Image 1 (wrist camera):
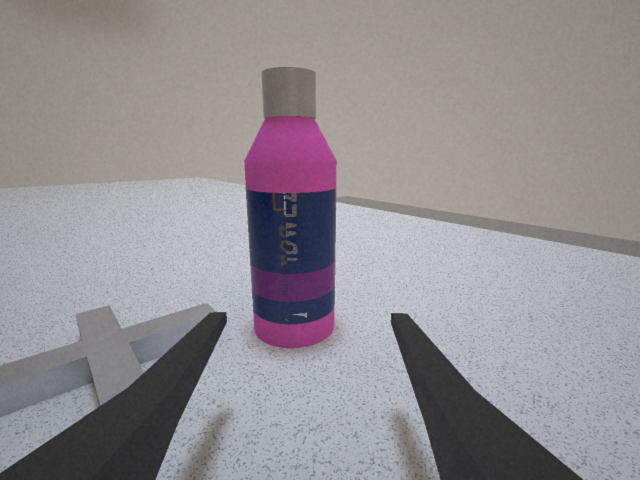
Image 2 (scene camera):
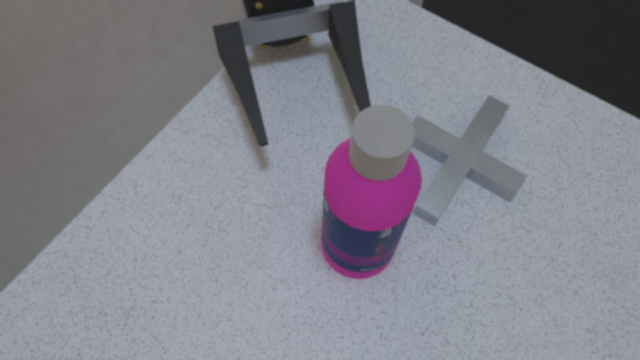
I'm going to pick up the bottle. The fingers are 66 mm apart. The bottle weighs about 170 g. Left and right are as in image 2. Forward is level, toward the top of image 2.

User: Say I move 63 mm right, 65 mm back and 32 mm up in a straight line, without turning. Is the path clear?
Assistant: No
